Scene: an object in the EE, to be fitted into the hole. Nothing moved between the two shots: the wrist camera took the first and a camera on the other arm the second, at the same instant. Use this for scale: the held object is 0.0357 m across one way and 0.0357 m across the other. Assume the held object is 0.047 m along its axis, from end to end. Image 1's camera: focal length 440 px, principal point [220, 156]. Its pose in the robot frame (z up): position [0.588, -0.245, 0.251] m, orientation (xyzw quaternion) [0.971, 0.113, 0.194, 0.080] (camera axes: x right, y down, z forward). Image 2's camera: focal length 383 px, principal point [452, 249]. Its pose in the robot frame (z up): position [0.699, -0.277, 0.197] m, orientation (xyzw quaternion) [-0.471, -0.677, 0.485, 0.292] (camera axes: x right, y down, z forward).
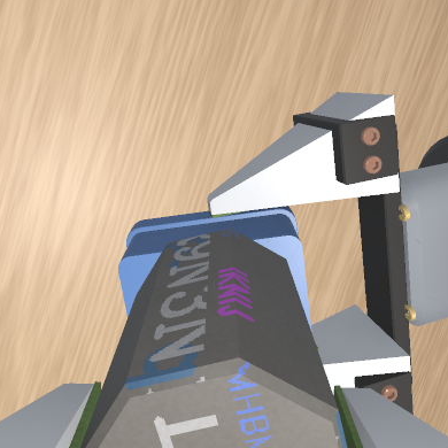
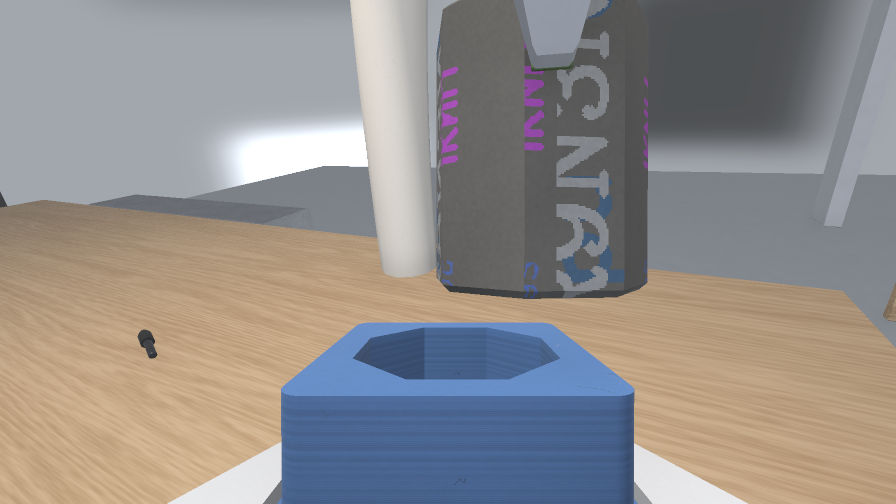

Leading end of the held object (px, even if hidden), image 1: [218, 302]
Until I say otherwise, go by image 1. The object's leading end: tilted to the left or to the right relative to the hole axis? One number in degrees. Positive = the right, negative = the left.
0
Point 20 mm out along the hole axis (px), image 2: [456, 242]
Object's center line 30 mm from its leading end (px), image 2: [534, 126]
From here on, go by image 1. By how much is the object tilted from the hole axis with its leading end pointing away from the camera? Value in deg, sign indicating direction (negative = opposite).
0
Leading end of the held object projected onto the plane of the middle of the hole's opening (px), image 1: [218, 279]
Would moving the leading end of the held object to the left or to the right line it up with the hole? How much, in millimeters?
Right, 0.5 mm
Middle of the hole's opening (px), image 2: [456, 347]
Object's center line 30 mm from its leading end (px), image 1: [218, 396]
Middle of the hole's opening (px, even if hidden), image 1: [220, 329]
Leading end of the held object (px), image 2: [534, 286]
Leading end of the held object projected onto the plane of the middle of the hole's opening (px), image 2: [533, 349]
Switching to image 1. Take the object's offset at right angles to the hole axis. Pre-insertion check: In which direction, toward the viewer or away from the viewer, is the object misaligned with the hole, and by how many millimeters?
Toward the viewer, 14.7 mm
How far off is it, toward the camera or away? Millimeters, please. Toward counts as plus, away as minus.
+14.7 mm
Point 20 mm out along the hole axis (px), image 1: [221, 382]
